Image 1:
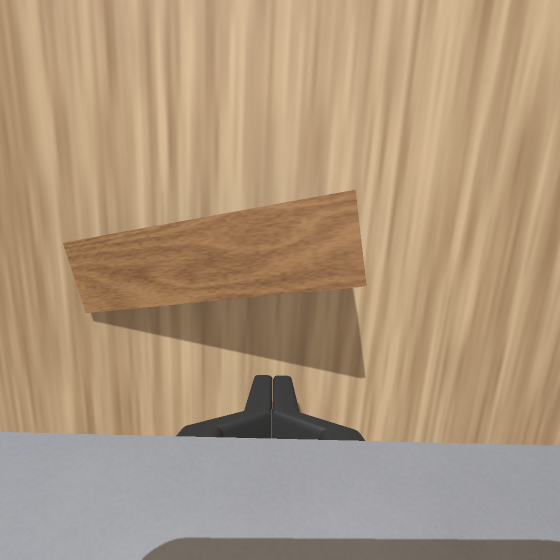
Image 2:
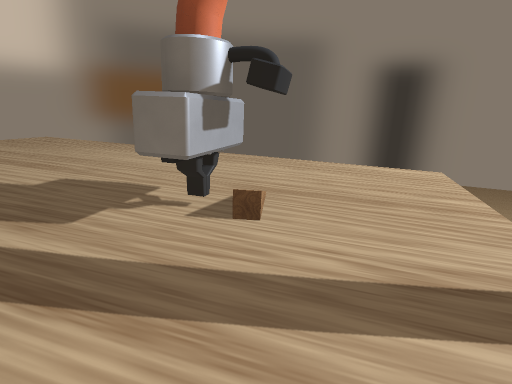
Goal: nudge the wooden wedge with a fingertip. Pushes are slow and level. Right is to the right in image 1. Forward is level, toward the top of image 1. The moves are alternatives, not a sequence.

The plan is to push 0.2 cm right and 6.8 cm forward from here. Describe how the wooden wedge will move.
It slides, and turns counterclockwise by about 25° (seen from above).

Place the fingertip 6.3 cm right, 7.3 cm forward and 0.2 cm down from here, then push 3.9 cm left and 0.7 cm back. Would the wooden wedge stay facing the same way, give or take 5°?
Yes.

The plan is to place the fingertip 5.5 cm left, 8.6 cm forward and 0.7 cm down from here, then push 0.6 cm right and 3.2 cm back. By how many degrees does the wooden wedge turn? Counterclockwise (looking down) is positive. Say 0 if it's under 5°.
25

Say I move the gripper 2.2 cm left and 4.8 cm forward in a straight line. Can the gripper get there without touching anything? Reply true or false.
false

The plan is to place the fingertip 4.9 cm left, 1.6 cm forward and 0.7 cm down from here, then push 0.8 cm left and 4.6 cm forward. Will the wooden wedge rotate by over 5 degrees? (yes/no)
yes

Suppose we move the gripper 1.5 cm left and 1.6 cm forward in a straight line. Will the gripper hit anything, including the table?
No.

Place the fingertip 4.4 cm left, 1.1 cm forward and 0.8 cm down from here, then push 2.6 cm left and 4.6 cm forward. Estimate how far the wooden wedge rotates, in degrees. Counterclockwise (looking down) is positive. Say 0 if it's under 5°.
-25

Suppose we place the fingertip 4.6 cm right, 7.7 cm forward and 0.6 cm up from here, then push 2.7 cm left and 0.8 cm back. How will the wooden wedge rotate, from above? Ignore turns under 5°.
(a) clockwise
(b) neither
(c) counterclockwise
b

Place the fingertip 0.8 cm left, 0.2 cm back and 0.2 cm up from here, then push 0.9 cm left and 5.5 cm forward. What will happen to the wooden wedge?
It slides, and turns clockwise by about 10° (seen from above).

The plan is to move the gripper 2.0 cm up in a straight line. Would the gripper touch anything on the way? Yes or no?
No

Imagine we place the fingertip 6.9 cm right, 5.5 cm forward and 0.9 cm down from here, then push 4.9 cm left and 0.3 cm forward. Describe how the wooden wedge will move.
It slides along with almost no turn.

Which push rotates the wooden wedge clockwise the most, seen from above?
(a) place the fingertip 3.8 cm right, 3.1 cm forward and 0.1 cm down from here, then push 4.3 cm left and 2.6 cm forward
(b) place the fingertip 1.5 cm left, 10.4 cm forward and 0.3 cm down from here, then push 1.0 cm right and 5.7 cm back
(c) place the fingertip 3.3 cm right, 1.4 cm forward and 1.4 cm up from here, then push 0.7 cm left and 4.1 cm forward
(b)
